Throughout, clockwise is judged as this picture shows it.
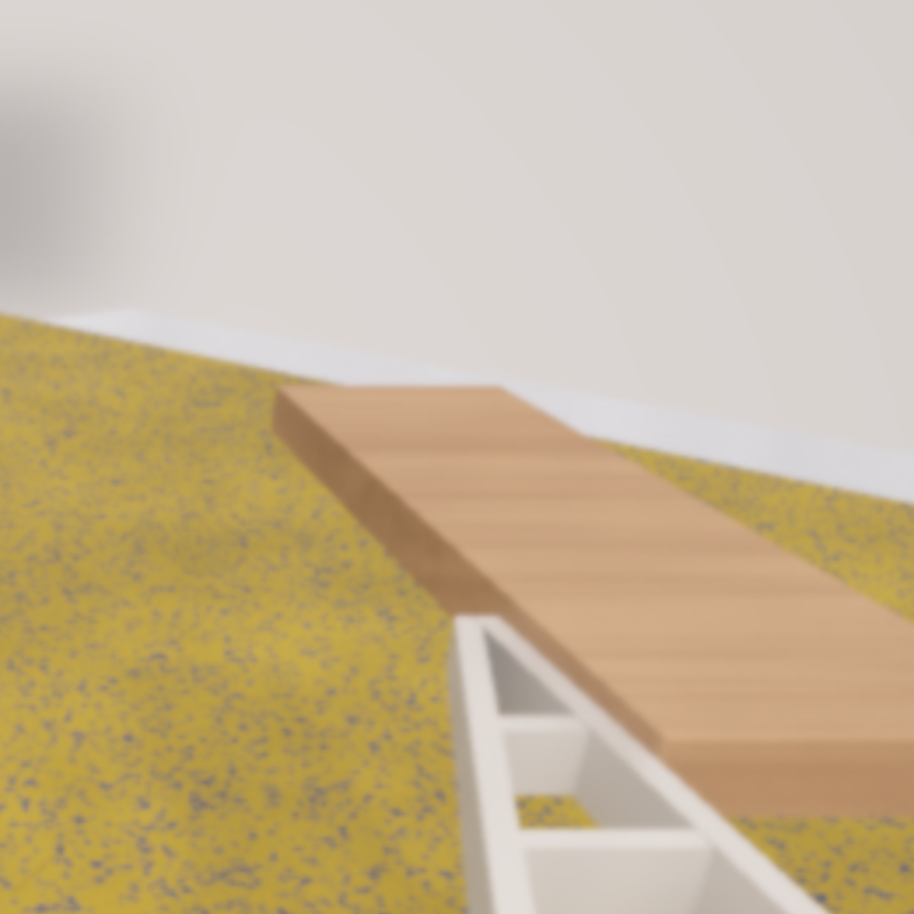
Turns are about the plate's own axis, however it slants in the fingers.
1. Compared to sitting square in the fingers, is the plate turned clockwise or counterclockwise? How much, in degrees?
0 degrees
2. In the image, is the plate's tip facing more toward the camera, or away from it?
Away
